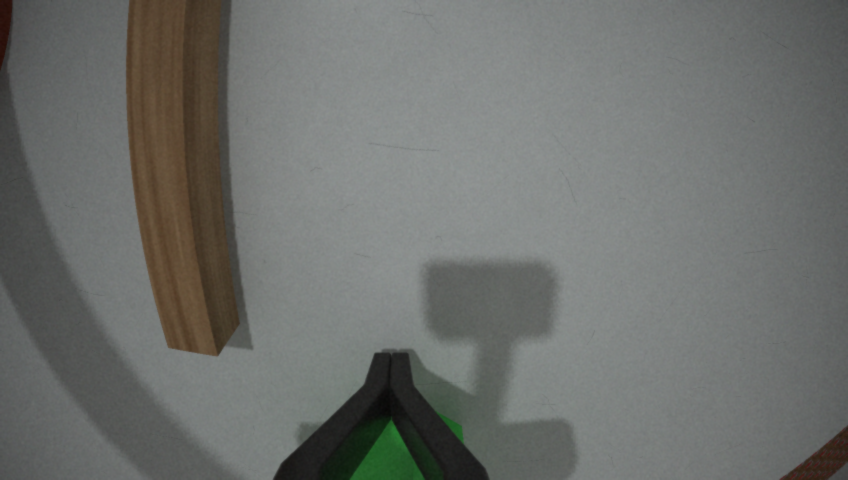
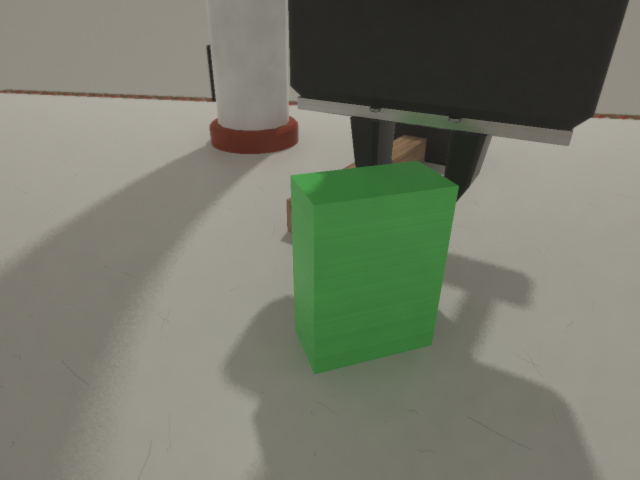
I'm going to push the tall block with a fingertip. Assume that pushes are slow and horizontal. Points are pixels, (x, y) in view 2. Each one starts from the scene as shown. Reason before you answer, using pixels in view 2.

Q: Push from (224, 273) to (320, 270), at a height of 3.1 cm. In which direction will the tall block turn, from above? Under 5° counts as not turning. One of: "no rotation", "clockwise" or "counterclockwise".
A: Center of mass: (366, 266)
Looking along the push, its line passes 0.8 cm left of the center of mass.
Pushing on the left turns it clockwise.
Answer: clockwise

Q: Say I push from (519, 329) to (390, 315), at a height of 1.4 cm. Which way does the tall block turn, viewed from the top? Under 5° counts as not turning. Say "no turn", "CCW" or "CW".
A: Center of mass: (366, 266)
The line of the push goes through the center of mass.
That leaves almost no lever to turn it.
Answer: no turn
